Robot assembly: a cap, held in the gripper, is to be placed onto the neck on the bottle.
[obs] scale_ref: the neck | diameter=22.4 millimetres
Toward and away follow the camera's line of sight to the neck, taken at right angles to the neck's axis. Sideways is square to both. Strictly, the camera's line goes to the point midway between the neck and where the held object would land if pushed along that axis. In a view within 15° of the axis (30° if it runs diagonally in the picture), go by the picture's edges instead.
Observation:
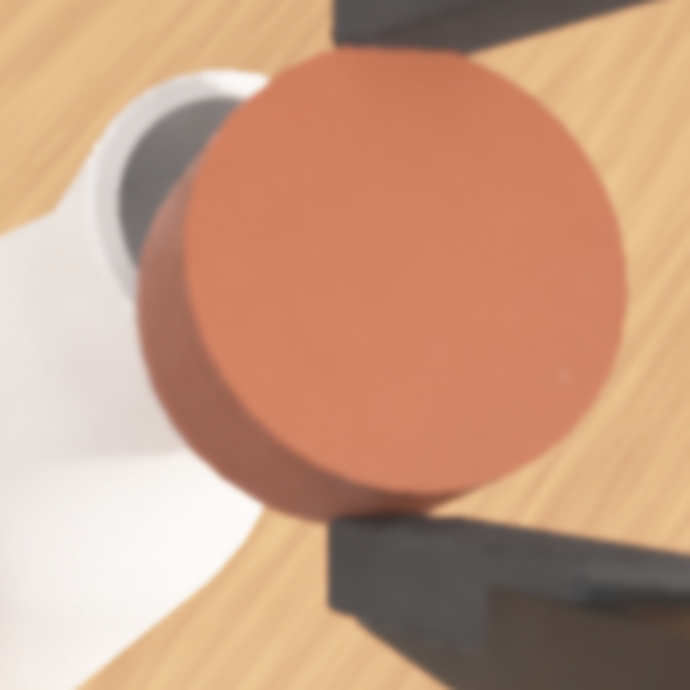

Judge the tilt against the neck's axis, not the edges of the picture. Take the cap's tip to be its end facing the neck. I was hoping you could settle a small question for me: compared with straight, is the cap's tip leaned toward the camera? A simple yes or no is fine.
No
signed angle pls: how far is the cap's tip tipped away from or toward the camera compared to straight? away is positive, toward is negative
+9°
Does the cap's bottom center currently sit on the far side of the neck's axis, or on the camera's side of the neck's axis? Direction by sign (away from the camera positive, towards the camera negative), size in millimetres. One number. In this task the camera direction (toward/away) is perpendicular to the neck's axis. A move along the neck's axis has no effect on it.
-3
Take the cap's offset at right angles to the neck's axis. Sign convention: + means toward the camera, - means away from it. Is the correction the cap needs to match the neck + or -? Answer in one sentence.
The correction is -.
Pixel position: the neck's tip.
(250, 220)
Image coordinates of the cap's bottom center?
(341, 318)
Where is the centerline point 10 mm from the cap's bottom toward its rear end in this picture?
(391, 278)
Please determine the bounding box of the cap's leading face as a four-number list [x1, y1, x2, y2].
[134, 118, 540, 527]
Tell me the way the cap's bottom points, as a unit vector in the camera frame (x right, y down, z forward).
[-0.22, 0.24, 0.95]
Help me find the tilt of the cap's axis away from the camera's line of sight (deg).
23 degrees
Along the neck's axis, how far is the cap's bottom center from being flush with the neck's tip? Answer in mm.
3 mm
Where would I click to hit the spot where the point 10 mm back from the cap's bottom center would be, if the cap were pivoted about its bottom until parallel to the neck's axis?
(402, 258)
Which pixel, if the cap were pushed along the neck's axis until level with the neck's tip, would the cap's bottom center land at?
(323, 336)
